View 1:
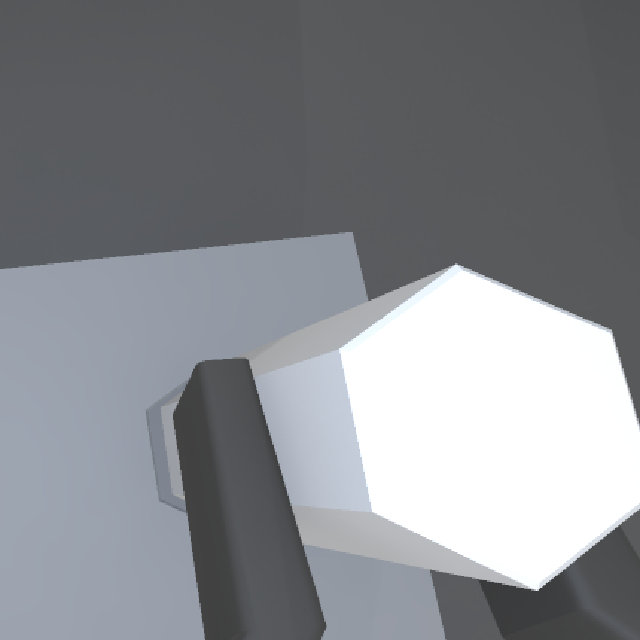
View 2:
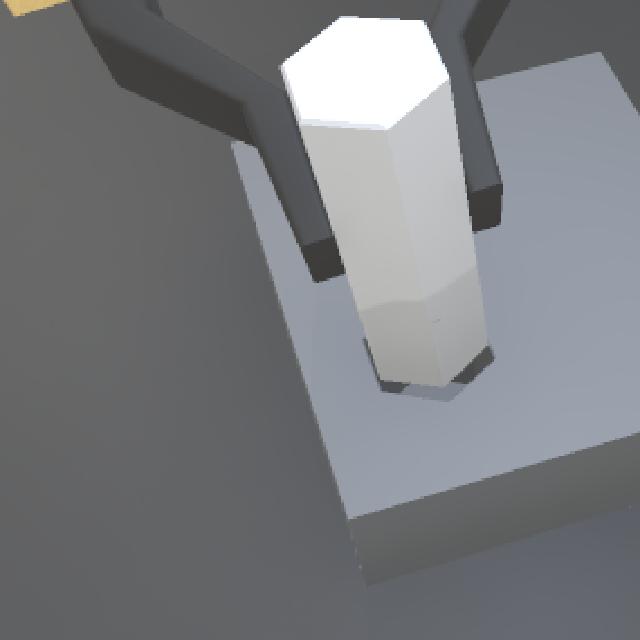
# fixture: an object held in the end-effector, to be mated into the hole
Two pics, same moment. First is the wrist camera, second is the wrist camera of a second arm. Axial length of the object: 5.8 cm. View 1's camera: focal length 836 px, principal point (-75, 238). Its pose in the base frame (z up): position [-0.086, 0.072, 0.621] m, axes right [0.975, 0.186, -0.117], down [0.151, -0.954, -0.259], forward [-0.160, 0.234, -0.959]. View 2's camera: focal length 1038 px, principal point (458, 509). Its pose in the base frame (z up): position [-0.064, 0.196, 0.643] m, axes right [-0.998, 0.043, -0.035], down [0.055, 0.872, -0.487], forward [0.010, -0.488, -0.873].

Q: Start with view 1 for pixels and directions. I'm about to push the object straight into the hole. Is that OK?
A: Not yet. Tilt the object's back end 4.7° left, pivoting on its tip. Then guide it straight in.
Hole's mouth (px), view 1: (230, 448)
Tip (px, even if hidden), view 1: (237, 445)
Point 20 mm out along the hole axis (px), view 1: (269, 445)
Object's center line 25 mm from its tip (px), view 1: (312, 437)
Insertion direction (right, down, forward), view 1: [0.12, 0.26, 0.96]
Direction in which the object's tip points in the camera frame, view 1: [0.04, 0.27, 0.96]
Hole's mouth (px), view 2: (428, 348)
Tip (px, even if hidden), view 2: (425, 338)
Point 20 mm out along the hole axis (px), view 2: (420, 272)
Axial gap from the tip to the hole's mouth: 3 mm
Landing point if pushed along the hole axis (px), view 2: (426, 350)
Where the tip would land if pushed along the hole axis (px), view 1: (232, 445)
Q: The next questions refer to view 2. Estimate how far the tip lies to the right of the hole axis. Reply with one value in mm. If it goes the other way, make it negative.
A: 0
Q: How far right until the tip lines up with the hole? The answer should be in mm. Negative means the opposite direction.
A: 0
